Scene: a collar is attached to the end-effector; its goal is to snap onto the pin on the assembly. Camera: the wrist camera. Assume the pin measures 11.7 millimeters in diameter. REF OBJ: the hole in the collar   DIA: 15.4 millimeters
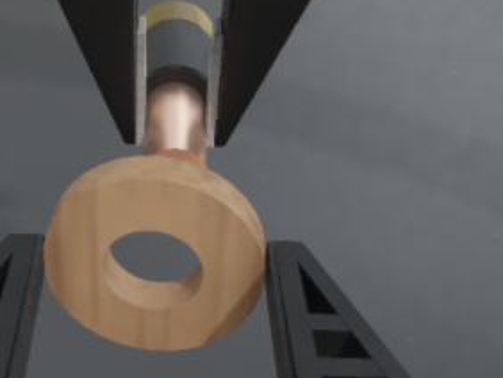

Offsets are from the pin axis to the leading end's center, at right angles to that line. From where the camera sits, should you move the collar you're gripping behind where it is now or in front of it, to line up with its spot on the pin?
Behind
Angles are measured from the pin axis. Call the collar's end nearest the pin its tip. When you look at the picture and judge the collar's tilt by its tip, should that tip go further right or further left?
The tip should go further left.
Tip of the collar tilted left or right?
Right
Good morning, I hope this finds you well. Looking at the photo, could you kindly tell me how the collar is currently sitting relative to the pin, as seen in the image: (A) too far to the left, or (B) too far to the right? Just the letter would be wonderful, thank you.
A
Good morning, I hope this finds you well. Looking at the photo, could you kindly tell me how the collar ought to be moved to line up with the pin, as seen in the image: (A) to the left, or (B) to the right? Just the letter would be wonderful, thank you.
B
